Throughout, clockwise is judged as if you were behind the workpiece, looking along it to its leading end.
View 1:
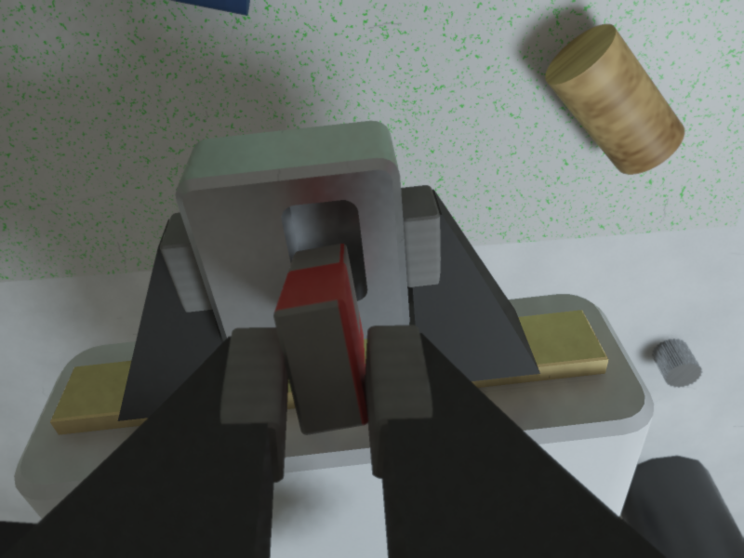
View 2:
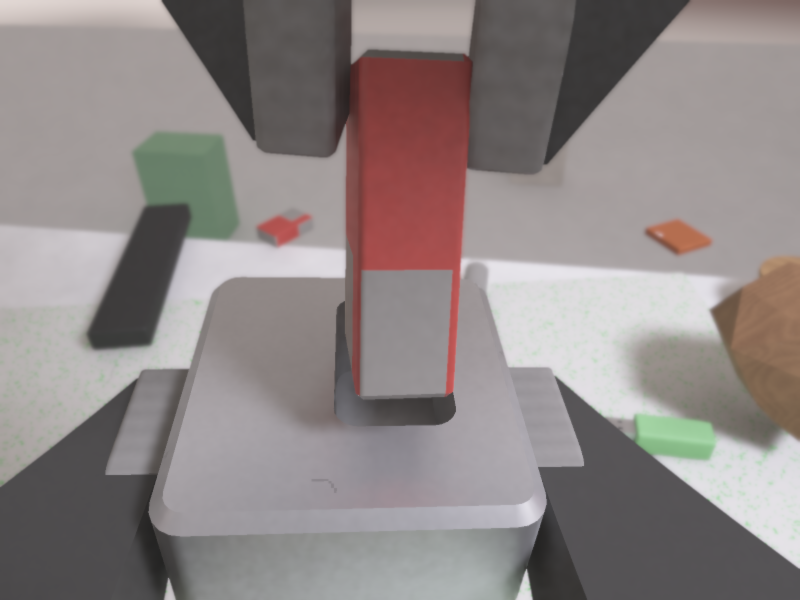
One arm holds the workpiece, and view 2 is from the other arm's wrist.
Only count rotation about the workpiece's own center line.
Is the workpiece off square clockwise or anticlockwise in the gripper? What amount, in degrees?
10.7° anticlockwise
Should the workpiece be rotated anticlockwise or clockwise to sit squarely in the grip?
Clockwise
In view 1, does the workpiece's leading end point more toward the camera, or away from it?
Away
